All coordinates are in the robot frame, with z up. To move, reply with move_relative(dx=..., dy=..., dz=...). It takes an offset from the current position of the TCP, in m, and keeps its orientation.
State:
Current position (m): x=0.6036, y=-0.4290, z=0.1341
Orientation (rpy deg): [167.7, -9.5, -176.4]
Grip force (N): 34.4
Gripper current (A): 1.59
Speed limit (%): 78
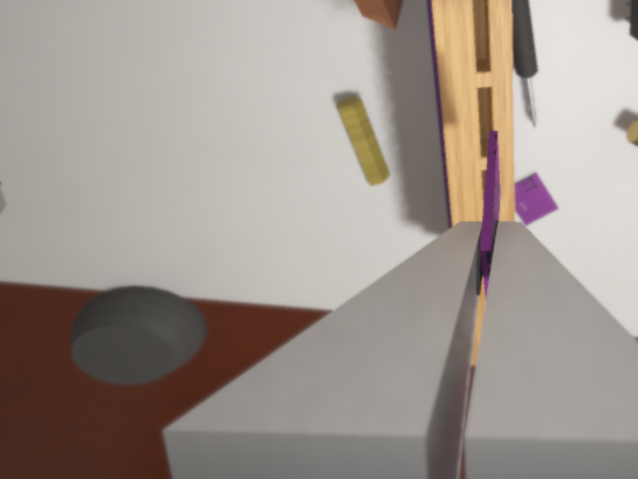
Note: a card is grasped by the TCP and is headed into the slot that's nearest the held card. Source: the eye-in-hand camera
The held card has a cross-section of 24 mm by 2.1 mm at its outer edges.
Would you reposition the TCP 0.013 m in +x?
move_relative(dx=0.0130, dy=0.0000, dz=0.0000)

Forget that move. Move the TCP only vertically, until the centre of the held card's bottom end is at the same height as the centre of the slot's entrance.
move_relative(dx=0.0000, dy=0.0000, dz=-0.0296)
